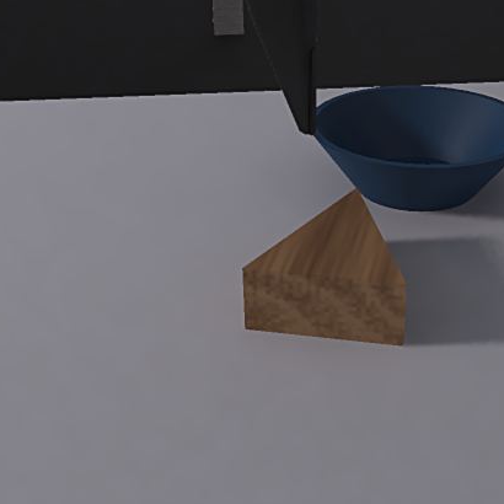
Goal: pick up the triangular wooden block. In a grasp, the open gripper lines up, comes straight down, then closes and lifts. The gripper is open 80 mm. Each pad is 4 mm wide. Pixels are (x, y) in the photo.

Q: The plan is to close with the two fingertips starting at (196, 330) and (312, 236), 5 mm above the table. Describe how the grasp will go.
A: The fingers miss it, and close on air.
